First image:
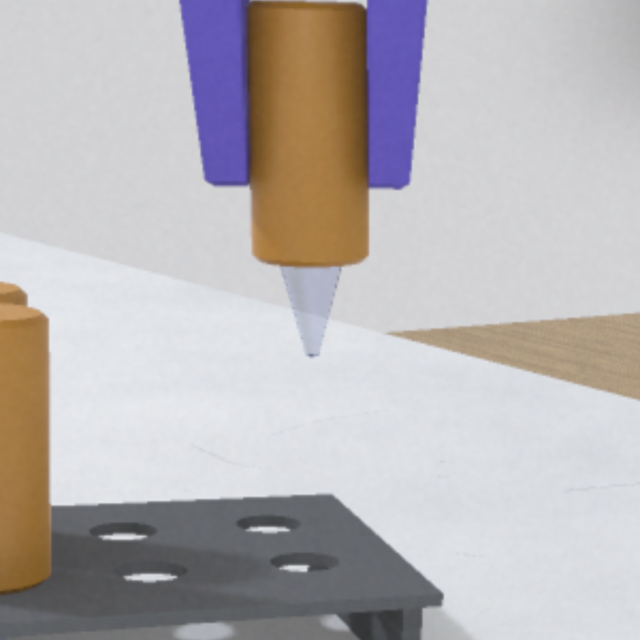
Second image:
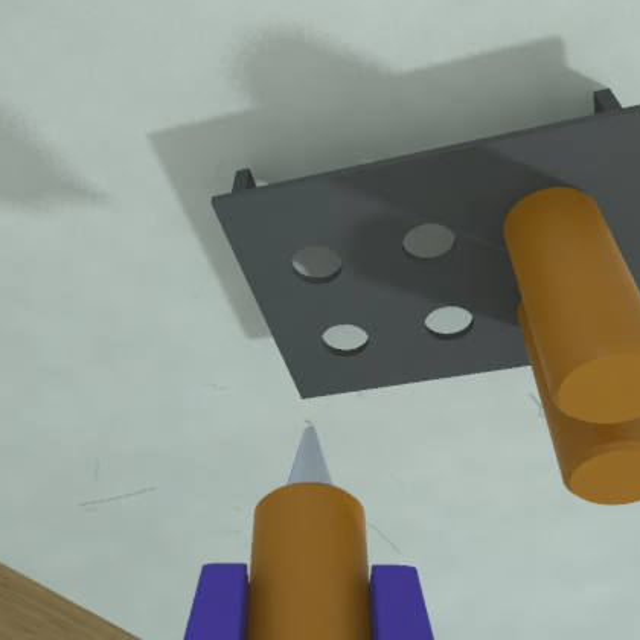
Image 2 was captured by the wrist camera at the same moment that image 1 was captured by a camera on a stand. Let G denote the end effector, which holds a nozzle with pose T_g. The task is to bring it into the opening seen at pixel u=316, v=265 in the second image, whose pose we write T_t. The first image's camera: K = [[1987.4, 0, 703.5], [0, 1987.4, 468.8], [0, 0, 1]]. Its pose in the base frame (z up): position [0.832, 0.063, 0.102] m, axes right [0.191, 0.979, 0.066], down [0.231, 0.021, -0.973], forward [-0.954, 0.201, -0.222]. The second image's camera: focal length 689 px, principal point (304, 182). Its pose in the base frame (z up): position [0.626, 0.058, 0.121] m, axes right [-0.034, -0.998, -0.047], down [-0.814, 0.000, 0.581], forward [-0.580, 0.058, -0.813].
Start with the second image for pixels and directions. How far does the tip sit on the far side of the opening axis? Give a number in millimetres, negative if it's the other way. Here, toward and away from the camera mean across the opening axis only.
+13
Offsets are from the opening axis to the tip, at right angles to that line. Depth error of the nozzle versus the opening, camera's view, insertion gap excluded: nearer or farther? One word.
farther
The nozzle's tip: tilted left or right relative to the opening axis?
left
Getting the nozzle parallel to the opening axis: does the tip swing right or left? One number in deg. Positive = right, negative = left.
+2
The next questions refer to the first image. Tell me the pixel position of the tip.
(312, 355)
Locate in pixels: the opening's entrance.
(305, 561)
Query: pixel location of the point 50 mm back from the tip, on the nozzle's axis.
(307, 31)
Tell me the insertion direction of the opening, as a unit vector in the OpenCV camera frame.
[-0.07, 0.97, 0.22]
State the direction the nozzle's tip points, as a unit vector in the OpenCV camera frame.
[-0.03, 0.97, 0.24]
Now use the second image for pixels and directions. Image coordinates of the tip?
(310, 429)
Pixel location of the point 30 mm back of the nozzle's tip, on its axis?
(309, 607)
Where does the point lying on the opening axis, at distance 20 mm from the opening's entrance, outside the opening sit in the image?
(312, 339)
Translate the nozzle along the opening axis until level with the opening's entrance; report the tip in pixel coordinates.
(315, 308)
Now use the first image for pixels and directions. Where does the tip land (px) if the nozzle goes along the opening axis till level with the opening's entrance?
(308, 540)
